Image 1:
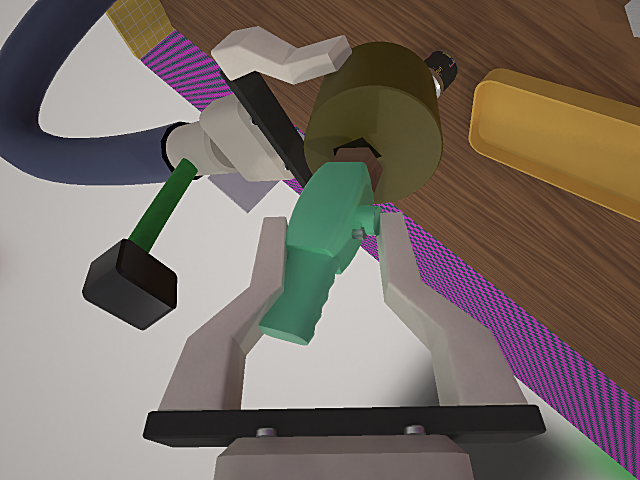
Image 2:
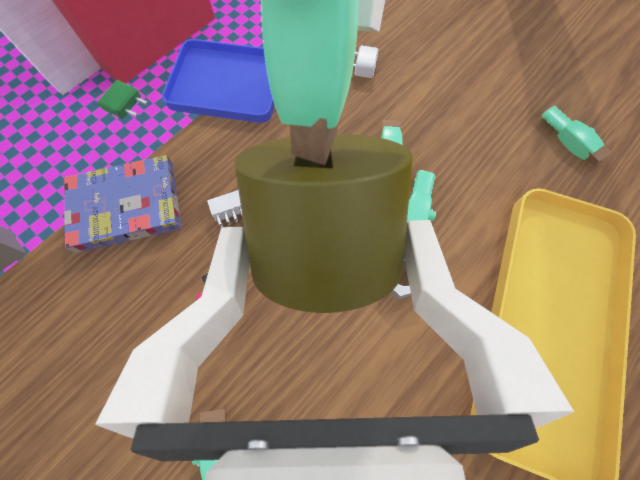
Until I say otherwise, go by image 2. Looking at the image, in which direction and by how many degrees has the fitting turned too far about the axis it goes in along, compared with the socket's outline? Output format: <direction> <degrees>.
clockwise 12

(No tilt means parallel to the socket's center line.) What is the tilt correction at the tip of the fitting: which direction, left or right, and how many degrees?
Right, 2°

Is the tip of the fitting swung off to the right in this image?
No.

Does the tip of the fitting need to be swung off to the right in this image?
Yes.

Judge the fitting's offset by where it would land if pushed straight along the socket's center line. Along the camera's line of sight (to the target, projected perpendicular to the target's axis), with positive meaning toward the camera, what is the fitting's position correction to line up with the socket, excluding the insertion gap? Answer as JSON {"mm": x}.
{"mm": 2}

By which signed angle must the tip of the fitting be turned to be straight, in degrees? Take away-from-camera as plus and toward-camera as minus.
-15°

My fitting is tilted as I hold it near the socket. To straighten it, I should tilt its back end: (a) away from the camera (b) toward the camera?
a

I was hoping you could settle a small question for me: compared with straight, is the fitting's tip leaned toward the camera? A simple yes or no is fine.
No
